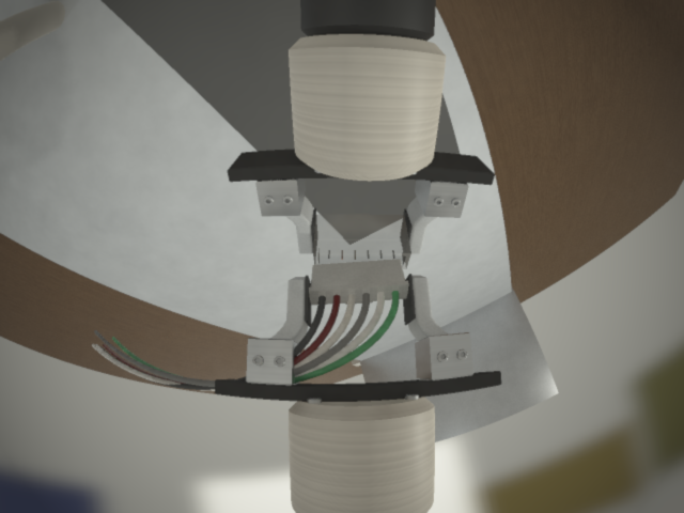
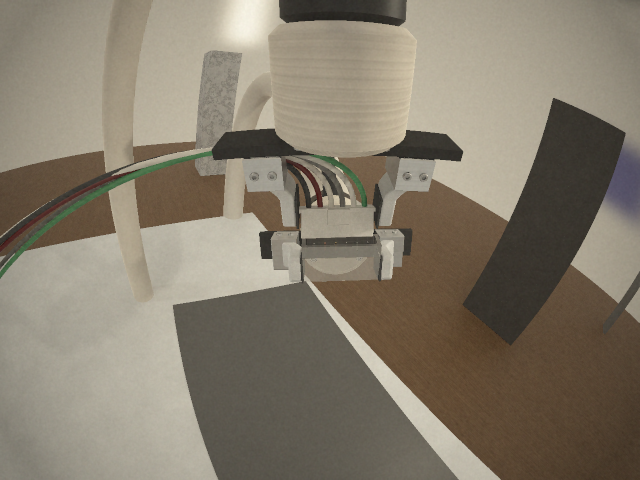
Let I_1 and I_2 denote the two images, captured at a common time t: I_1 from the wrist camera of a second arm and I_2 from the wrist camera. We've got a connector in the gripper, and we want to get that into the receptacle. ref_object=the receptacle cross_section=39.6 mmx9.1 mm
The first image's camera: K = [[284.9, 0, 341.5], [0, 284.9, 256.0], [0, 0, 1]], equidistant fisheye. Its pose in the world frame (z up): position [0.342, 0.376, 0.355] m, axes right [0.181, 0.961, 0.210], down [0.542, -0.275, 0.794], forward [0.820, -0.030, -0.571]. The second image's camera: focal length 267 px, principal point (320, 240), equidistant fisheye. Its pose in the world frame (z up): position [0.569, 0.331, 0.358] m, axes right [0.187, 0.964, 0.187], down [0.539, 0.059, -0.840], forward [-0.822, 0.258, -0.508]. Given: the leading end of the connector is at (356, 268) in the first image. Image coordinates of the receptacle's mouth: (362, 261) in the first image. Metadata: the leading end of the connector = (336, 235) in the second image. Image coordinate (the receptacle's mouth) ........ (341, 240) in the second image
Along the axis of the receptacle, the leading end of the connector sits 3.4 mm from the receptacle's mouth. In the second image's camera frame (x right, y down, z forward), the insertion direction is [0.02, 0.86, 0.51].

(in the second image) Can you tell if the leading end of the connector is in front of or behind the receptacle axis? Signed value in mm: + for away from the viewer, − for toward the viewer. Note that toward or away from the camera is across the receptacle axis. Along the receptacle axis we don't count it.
-0.5
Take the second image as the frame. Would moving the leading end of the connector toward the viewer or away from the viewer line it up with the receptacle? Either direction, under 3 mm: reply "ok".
ok
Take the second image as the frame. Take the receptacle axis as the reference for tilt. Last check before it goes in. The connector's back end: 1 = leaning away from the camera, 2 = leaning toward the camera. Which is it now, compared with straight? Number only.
1
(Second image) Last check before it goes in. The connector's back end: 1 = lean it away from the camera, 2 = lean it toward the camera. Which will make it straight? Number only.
2
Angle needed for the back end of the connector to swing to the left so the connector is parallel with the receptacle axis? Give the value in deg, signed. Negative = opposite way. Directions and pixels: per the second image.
0
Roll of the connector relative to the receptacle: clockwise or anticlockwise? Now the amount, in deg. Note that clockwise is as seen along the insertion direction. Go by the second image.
Anticlockwise, 4 degrees
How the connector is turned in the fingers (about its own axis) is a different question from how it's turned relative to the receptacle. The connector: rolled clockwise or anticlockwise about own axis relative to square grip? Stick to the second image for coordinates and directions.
Anticlockwise
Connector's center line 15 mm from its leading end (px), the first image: (358, 293)
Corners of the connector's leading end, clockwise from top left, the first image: (312, 264), (400, 258), (399, 272), (314, 277)
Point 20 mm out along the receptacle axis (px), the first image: (363, 301)
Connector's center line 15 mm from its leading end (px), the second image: (337, 208)
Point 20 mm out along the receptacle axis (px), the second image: (341, 207)
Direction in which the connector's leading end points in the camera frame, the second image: [0.01, 0.95, 0.32]
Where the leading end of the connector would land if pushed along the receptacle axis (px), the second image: (336, 240)
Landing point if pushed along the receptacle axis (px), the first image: (356, 262)
